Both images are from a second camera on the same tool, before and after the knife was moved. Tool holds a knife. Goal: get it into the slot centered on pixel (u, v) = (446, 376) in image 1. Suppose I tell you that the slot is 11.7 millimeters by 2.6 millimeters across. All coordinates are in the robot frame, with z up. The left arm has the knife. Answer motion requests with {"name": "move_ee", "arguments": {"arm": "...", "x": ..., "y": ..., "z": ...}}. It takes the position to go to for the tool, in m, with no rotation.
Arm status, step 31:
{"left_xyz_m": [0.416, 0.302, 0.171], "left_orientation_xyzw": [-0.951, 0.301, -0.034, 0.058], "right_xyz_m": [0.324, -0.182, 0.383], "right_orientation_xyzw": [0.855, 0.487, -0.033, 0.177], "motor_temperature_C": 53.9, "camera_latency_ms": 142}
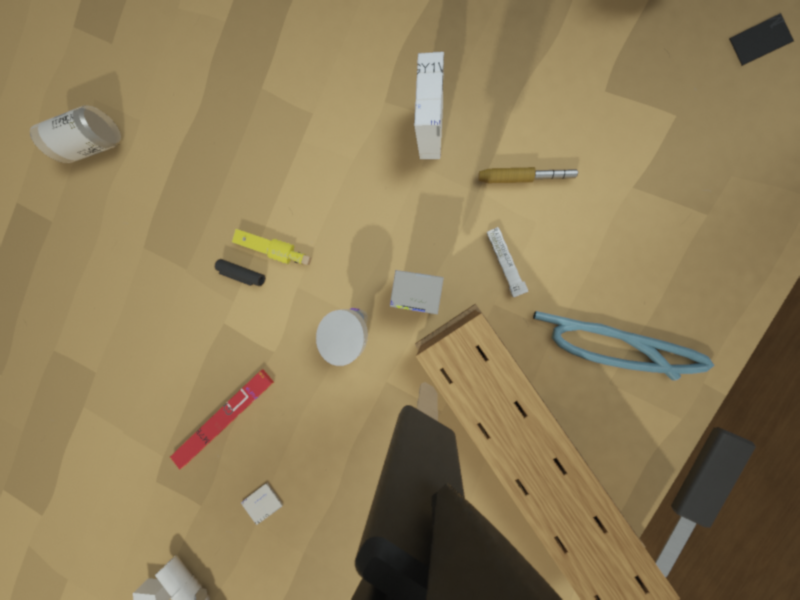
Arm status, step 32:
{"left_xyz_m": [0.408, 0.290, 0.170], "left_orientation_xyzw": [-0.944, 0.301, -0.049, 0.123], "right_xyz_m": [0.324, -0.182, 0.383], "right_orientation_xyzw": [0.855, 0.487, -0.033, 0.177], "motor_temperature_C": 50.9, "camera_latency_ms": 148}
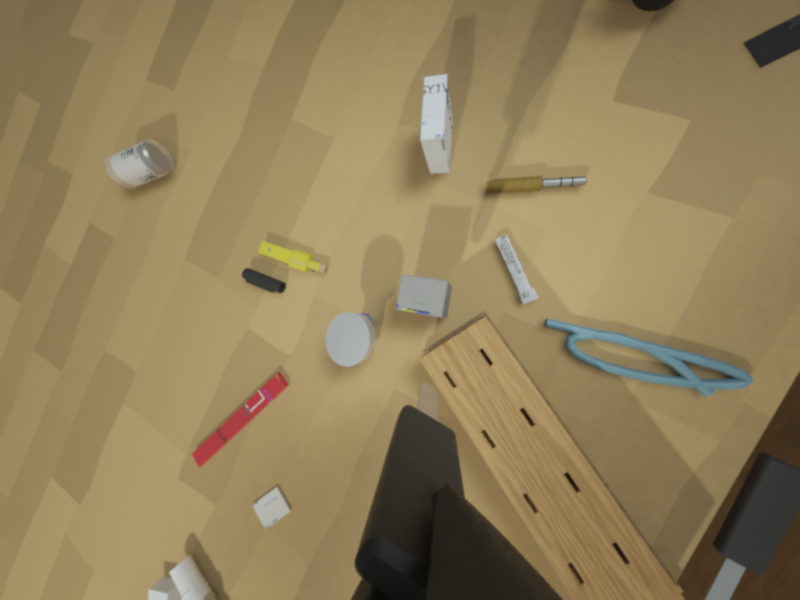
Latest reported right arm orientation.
[0.855, 0.487, -0.033, 0.177]
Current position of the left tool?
[0.408, 0.290, 0.170]
